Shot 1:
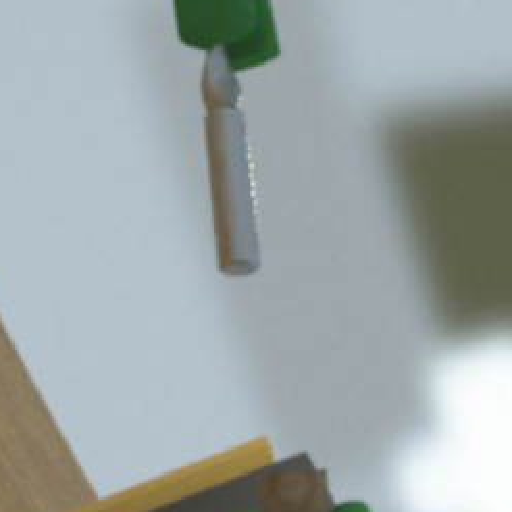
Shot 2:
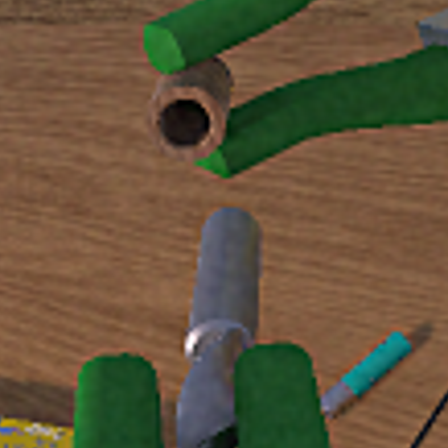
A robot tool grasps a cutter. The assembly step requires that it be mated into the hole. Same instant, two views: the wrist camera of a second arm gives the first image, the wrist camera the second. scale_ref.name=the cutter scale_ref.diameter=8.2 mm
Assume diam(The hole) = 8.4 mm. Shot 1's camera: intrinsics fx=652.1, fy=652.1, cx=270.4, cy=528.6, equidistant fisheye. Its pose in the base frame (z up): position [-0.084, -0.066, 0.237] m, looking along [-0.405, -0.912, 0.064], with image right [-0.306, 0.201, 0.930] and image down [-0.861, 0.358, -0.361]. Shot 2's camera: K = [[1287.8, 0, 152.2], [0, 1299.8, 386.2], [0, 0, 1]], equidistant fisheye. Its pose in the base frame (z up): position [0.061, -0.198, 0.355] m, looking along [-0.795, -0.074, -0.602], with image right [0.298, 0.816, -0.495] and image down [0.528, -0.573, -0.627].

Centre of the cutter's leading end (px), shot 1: [240, 270]
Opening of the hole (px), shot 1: [292, 471]
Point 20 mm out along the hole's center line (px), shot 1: [282, 370]
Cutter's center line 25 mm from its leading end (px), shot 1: [228, 156]
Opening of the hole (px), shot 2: [185, 124]
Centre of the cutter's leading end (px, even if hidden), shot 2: [231, 232]
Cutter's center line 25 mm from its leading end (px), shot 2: [224, 314]
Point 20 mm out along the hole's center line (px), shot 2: [174, 166]
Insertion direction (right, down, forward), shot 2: [0.10, -0.50, 0.86]
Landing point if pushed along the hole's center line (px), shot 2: [243, 140]
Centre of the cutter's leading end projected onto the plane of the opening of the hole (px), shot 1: [261, 474]
